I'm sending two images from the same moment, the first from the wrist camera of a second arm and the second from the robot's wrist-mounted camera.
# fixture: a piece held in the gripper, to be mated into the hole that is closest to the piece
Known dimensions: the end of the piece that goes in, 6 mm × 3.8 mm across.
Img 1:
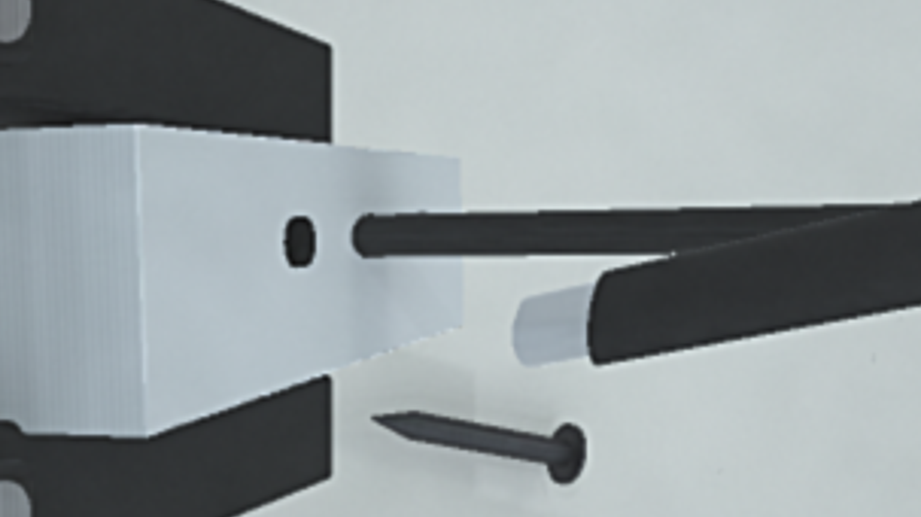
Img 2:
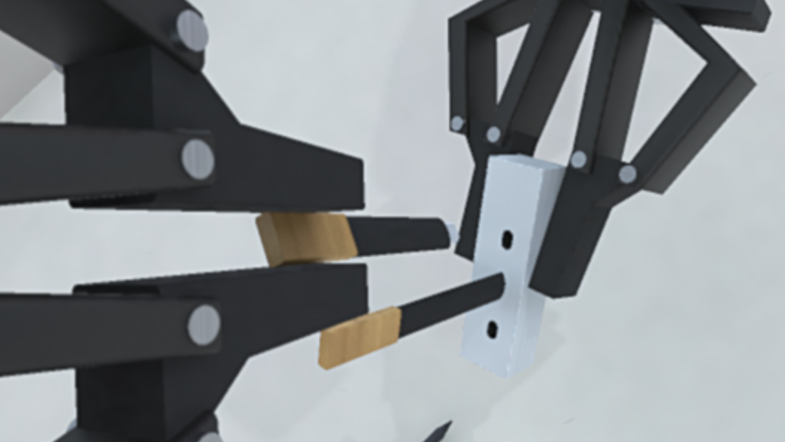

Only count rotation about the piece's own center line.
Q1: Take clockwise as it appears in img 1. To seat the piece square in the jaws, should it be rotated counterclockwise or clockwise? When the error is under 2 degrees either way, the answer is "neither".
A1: Clockwise

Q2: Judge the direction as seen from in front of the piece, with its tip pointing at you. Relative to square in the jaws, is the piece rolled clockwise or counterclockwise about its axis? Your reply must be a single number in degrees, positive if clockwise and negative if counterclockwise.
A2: +19

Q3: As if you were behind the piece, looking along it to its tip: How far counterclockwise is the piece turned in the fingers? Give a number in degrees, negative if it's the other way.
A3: +19

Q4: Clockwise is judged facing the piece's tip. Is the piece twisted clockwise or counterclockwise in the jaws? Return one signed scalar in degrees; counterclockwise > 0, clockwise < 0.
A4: -19
